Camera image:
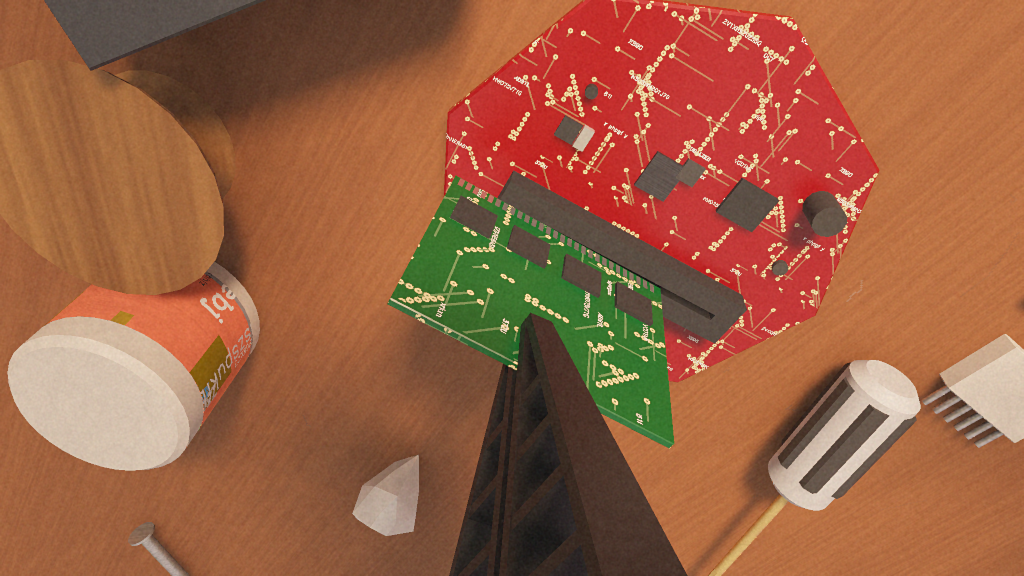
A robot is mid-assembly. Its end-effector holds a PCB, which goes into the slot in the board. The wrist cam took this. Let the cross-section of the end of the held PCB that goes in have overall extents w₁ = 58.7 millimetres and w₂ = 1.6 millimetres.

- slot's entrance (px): (618, 267)
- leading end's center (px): (559, 235)
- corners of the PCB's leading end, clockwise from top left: (459, 176), (657, 286), (653, 291), (456, 181)
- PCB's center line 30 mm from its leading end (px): (548, 302)
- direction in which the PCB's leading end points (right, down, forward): [0.14, -0.53, 0.84]
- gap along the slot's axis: 2 mm
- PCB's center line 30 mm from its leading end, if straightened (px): (552, 304)
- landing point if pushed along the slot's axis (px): (559, 231)
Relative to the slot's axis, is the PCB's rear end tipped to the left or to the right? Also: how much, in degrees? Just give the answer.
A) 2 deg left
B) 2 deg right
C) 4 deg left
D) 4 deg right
A
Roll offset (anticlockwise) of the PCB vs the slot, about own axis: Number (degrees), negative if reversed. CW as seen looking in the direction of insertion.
0
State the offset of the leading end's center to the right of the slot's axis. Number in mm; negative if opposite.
-15
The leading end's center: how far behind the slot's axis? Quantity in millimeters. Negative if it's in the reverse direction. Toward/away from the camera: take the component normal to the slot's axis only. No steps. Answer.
-10
